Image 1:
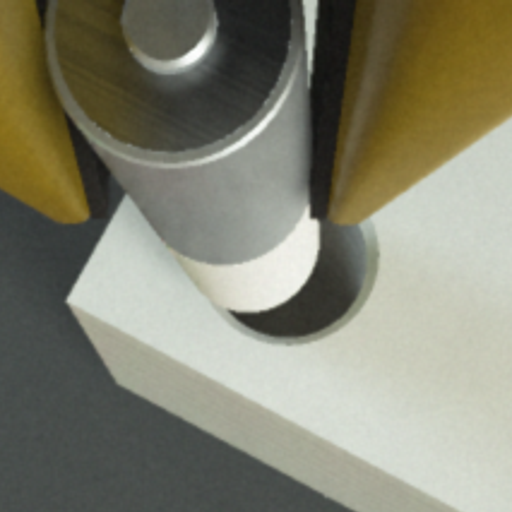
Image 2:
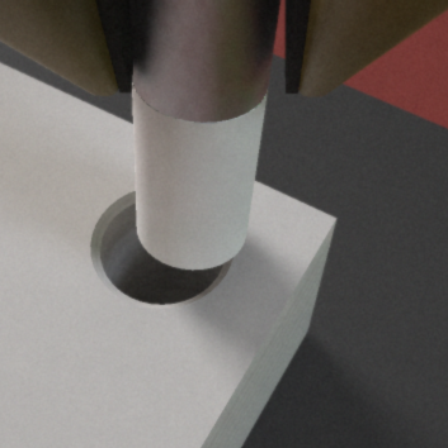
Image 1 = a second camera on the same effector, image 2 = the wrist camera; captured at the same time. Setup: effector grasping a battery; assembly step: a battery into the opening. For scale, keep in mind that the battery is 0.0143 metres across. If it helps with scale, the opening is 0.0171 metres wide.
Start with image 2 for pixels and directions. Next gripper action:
Tilt the battery's top 4 degrees left and 9 degrees closer to the camera, pivoting on its tip. Shift the battery 4.0 mm left. Then guide it straight in.
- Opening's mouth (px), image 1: [288, 256]
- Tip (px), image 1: [249, 241]
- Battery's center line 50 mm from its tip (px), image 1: [171, 27]
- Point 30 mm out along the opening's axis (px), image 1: [294, 110]
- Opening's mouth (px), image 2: [162, 244]
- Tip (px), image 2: [192, 229]
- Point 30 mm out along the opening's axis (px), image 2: [143, 81]
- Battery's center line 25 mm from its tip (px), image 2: [201, 63]
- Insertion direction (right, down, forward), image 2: [-0.02, 0.39, 0.92]
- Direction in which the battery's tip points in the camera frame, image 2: [-0.08, 0.53, 0.84]
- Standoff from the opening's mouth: 4.0 mm
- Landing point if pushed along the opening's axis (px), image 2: [192, 245]
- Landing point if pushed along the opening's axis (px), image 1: [250, 256]
